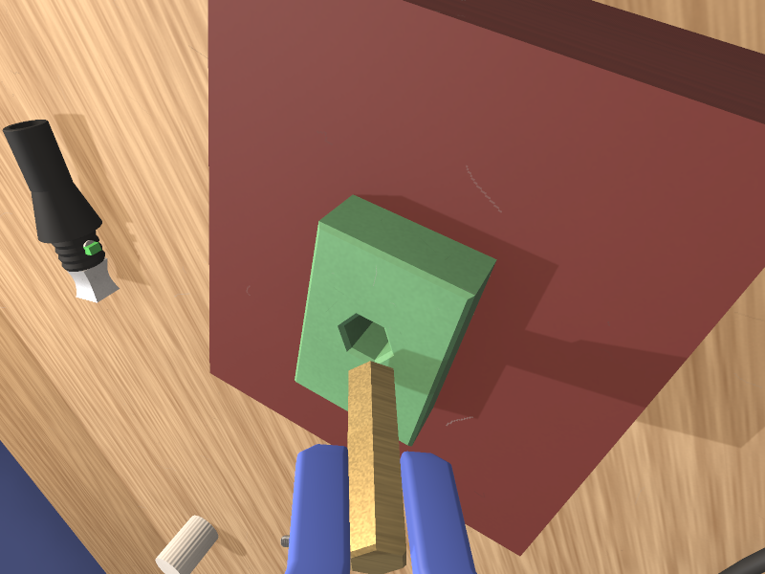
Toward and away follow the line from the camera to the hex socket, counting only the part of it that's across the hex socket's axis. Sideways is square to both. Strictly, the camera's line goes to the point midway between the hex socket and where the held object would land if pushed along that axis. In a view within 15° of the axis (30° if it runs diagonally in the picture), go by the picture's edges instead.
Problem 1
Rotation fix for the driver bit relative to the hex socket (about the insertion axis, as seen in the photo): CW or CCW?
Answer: CCW
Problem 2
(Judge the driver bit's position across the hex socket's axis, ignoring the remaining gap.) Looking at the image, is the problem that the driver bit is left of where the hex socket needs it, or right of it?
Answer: It's right of it.
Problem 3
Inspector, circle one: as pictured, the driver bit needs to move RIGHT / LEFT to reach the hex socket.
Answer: Left
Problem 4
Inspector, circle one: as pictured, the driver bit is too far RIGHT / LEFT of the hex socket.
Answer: Right
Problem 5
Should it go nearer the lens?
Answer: Yes
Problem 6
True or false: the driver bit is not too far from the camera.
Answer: False
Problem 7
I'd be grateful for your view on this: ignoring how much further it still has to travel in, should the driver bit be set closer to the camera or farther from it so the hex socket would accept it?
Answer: closer
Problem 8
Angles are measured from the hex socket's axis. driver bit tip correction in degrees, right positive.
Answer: 28.1
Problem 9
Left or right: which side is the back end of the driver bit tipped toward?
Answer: Right
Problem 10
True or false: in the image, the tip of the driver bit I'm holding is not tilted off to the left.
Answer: False
